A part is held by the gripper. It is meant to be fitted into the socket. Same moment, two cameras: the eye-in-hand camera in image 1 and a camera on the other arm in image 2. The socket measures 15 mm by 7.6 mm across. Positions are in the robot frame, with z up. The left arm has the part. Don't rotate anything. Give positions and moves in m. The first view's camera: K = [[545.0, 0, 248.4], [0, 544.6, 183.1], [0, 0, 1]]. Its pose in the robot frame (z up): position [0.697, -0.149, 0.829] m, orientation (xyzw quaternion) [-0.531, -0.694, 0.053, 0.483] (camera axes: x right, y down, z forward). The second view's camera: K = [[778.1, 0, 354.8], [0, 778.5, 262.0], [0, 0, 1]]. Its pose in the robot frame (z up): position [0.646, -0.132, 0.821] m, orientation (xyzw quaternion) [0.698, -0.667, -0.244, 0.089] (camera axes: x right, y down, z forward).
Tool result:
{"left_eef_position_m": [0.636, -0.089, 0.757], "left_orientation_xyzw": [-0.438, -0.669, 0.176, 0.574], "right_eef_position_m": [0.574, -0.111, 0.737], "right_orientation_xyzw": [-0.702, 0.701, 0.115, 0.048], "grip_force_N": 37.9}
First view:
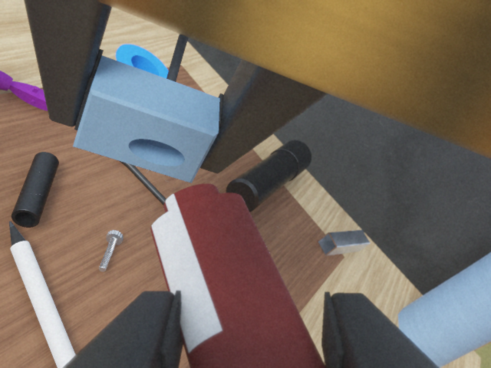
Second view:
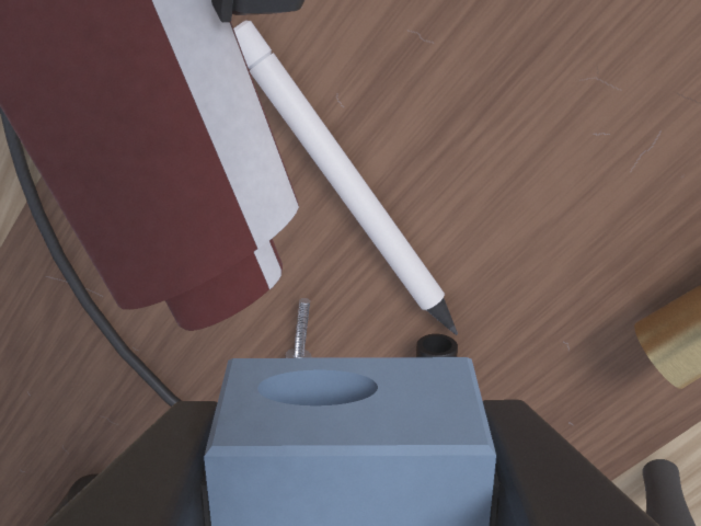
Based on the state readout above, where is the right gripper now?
[0.574, -0.111, 0.737]
